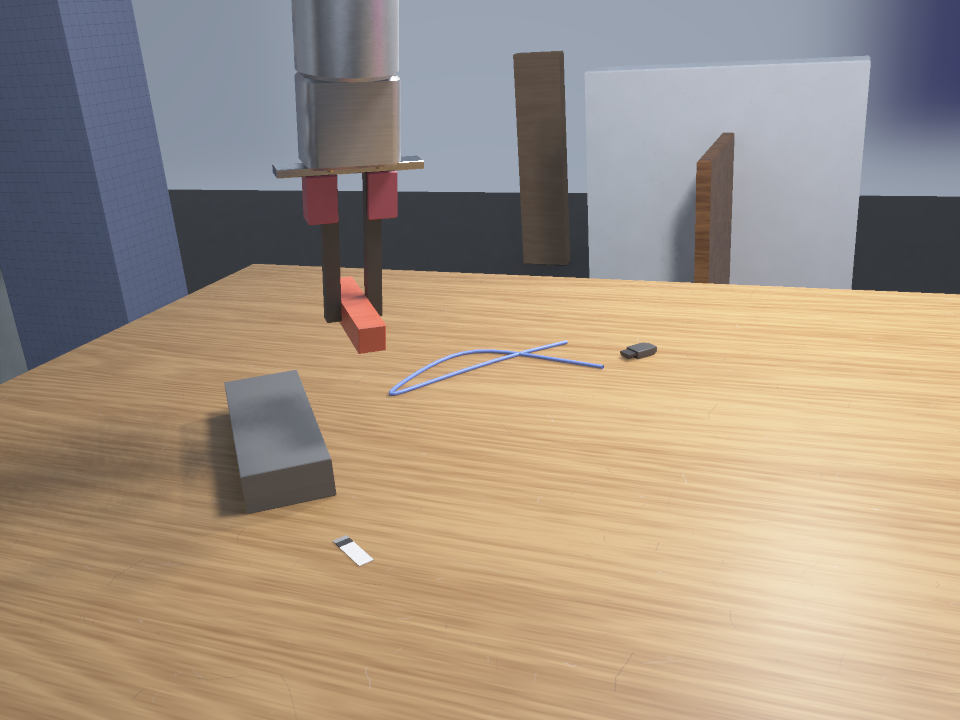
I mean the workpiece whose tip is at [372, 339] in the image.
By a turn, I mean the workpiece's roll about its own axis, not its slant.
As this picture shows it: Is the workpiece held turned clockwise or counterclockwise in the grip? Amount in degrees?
0°
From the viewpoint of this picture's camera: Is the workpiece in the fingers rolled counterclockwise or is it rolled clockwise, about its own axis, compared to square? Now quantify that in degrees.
0°
